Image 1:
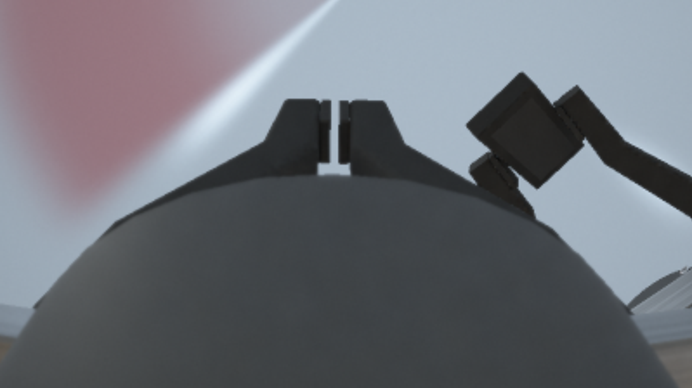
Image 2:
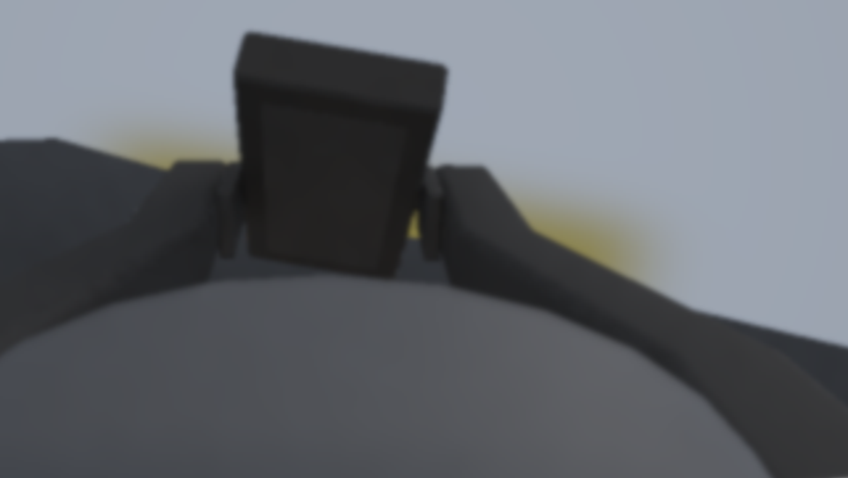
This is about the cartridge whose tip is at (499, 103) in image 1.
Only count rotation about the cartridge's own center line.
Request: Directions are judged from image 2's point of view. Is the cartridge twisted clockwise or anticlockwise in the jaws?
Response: clockwise
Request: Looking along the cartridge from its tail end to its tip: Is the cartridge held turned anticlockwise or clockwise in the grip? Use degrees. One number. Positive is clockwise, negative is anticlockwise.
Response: 9
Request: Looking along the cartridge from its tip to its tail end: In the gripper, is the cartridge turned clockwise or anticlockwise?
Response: anticlockwise
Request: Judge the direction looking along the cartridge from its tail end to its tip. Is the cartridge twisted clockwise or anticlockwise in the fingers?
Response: clockwise
